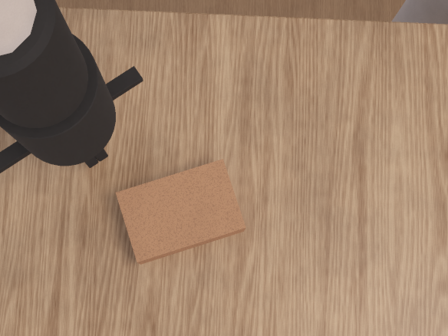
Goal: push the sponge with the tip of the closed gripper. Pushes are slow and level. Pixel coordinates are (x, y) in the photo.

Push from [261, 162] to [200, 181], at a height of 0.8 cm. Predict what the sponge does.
It slides, and turns counterclockwise by about 20° (seen from above).

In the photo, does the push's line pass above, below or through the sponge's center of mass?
Above it

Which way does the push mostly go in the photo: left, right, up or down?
left
